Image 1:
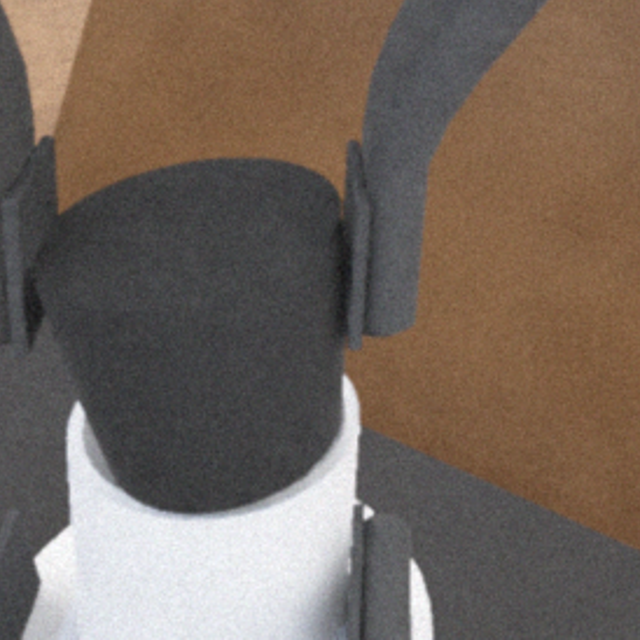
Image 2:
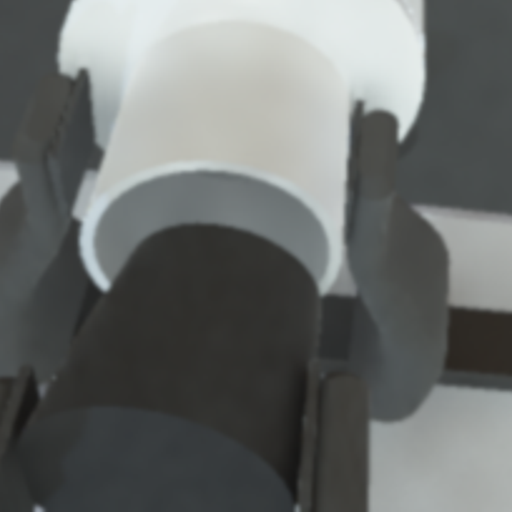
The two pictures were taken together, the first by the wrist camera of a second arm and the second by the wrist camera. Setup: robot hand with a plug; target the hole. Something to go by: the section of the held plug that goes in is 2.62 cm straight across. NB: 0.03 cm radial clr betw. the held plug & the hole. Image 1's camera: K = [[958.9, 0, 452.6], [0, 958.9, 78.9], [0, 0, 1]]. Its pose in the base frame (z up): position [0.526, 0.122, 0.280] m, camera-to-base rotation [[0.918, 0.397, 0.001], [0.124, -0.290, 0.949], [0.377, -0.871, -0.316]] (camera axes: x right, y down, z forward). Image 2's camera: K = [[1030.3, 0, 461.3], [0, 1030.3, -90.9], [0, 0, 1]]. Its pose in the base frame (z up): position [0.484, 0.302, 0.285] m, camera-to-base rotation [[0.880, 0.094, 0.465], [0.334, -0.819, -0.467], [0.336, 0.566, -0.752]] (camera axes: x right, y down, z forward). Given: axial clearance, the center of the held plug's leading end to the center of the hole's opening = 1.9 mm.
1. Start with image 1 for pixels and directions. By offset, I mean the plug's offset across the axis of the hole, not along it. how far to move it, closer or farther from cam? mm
farther, 4.4 mm
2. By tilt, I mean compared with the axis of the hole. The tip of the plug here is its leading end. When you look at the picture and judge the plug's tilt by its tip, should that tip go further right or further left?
The tip should go further left.
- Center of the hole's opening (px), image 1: (218, 412)
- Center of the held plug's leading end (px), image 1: (228, 425)
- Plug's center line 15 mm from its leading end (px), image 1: (204, 298)
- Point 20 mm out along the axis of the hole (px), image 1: (219, 245)
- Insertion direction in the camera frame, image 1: [-0.09, 0.94, 0.33]
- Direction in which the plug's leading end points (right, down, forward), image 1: [0.06, 0.93, 0.36]
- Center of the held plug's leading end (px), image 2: (224, 290)
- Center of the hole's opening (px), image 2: (213, 252)
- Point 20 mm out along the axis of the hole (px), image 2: (182, 417)
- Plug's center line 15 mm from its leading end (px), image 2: (181, 412)
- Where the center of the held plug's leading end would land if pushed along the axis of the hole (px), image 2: (226, 276)
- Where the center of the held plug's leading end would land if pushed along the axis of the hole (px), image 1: (228, 441)
